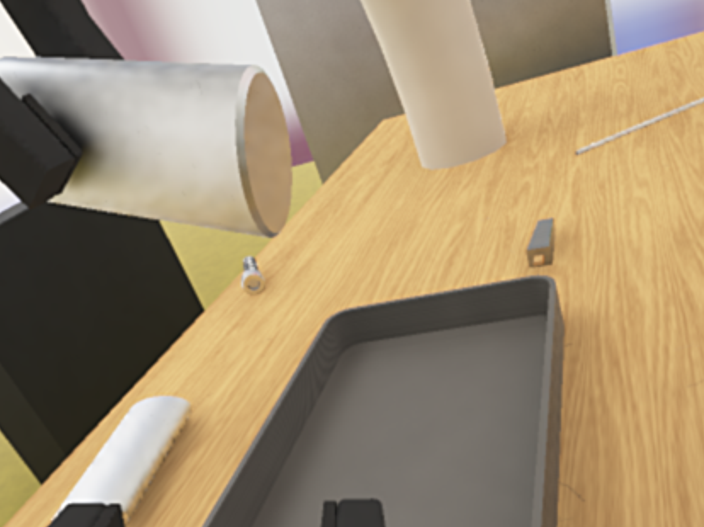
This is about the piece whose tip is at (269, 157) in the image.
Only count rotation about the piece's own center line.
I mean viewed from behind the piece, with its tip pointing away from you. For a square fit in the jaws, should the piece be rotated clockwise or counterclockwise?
clockwise
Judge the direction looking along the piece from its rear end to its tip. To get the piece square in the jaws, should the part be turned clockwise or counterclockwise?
clockwise
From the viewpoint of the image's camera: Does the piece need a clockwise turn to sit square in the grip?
no
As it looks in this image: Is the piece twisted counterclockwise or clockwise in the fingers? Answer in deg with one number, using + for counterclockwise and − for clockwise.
-6
